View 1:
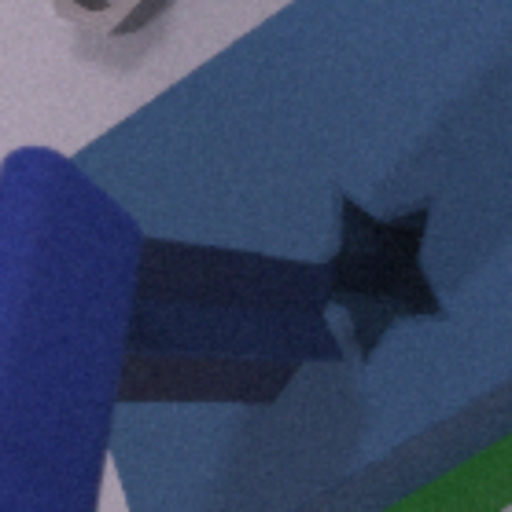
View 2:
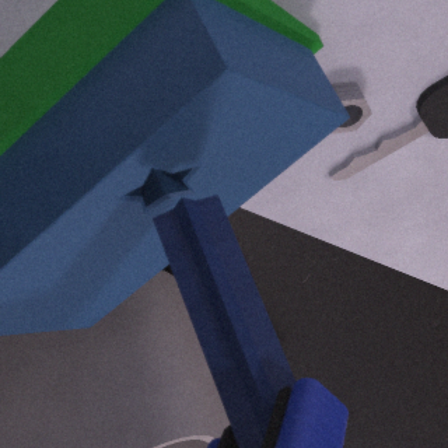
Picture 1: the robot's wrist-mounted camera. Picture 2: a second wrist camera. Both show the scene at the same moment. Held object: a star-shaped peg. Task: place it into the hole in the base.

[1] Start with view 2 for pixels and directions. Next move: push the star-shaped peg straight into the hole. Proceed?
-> Not yet. Tilt the star-shaped peg's tail end 3° to the right and 2° toward the viewer, pivoting on its leading end. Shift the star-shaped peg 2.6 mm to the left and 5.0 mm away from the viewer. Then slide it straight in.
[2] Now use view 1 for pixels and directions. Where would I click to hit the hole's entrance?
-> (371, 272)
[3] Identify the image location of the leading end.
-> (287, 322)
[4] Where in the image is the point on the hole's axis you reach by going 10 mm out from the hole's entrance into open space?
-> (315, 268)
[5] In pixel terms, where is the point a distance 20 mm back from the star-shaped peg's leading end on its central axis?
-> (165, 312)
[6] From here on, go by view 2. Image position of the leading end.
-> (187, 210)
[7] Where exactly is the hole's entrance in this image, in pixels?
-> (162, 188)
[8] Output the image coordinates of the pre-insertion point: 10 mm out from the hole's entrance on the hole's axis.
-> (180, 228)
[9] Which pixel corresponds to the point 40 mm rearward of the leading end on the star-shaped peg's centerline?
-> (262, 398)
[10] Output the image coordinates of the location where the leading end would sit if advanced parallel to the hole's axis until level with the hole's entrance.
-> (169, 172)
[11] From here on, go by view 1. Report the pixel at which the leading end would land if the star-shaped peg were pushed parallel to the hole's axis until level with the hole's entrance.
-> (340, 323)
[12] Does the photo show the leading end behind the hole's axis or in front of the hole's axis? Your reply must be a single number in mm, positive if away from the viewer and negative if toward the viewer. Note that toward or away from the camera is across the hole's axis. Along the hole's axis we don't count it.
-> 3.1
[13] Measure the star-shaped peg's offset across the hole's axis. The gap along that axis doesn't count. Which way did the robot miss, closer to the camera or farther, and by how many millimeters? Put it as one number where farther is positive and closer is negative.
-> +3.1 mm
